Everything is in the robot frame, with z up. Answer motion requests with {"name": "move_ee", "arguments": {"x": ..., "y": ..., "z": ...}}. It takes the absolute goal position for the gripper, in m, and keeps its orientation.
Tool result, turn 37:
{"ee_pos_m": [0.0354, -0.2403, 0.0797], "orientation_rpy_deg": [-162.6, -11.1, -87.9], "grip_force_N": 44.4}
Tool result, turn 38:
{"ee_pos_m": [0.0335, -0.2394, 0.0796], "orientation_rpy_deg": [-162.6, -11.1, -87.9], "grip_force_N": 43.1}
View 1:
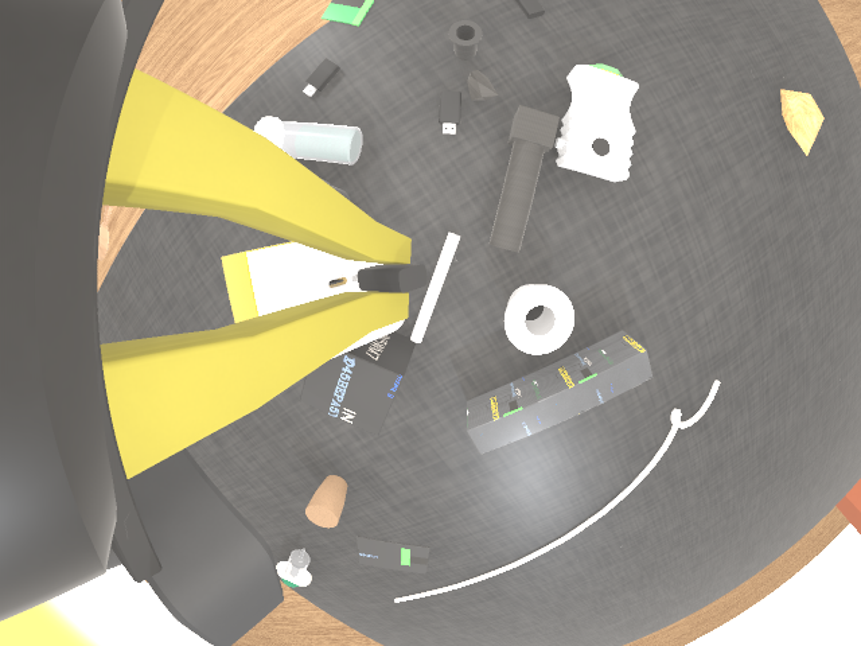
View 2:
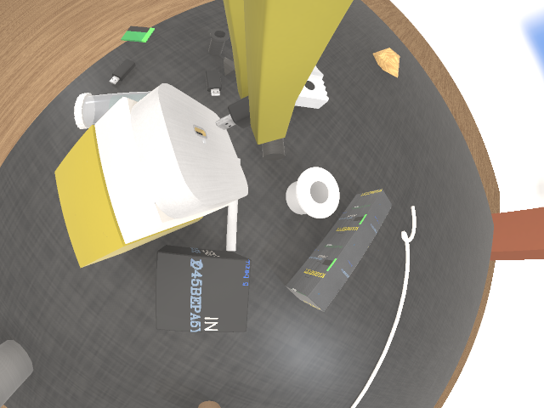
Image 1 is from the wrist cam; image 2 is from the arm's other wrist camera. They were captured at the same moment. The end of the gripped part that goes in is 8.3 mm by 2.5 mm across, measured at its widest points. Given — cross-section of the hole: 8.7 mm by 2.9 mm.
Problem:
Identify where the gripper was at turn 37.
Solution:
[0.0354, -0.2403, 0.0797]

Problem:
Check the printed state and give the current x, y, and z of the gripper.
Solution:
[0.0335, -0.2394, 0.0796]
